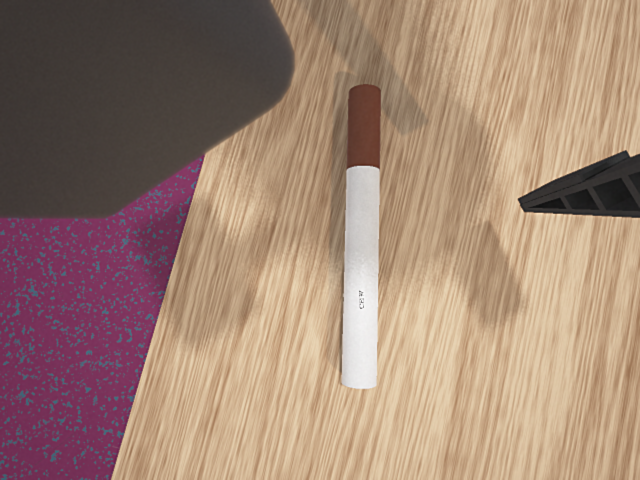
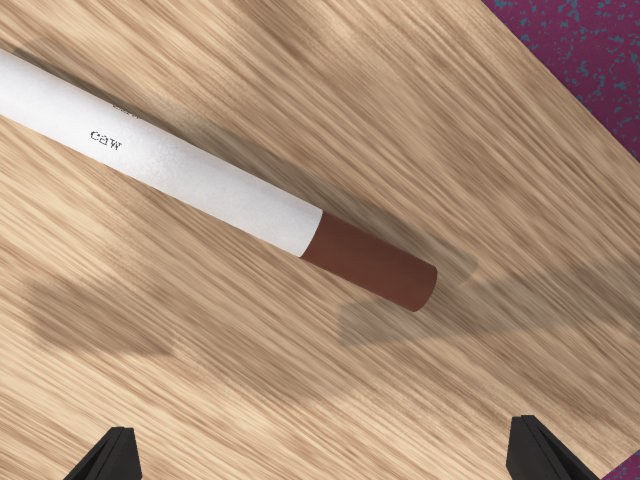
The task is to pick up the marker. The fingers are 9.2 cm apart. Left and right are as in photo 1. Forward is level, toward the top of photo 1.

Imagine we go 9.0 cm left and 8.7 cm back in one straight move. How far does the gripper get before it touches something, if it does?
All the way
